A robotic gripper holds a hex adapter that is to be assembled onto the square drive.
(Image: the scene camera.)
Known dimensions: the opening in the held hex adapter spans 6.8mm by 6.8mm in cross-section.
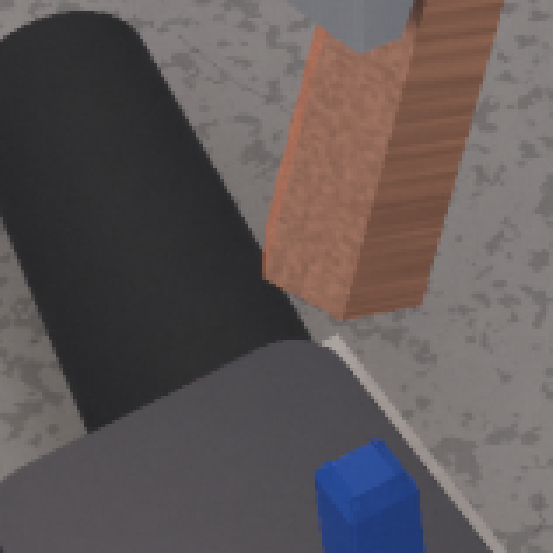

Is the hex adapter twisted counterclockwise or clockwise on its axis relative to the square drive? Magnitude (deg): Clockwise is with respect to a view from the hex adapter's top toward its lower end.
clockwise, 2°

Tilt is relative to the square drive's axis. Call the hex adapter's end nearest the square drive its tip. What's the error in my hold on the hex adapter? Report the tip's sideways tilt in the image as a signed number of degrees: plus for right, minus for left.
-17°

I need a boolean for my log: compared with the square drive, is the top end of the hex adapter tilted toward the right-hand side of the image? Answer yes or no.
yes

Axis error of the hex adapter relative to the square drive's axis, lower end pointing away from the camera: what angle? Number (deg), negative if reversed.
-12

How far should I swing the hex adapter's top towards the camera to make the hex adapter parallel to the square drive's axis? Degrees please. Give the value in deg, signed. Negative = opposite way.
12

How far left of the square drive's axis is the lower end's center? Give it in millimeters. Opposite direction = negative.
0

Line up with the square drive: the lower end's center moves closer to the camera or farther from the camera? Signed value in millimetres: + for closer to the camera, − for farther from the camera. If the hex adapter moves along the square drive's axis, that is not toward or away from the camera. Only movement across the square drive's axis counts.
0

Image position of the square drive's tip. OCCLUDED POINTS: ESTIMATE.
x=365, y=470

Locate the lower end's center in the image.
x=342, y=267

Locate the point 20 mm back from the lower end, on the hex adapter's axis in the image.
x=400, y=47

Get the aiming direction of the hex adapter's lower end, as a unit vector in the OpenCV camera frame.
[-0.23, 0.87, 0.44]

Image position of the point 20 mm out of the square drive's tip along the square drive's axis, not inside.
x=346, y=304

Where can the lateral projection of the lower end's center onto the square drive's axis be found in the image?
x=342, y=268

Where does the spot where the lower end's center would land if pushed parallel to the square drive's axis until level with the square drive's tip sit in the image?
x=365, y=470
